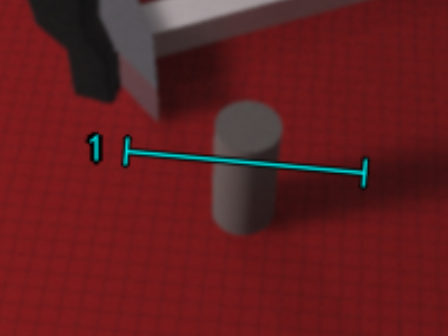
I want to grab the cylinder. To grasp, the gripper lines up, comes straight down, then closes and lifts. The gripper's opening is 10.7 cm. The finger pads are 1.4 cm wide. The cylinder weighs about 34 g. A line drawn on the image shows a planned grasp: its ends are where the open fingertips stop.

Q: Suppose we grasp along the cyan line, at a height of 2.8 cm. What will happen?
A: It's held firmly, and lifts cleanly.
